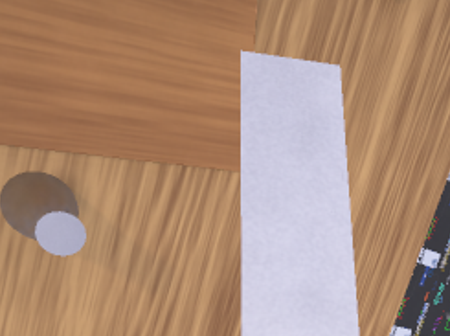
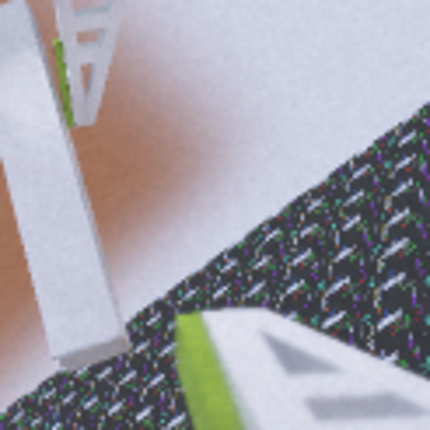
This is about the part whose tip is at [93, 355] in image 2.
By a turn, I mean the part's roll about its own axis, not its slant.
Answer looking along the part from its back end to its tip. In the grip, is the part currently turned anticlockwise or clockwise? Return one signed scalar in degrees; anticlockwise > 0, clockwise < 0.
-15
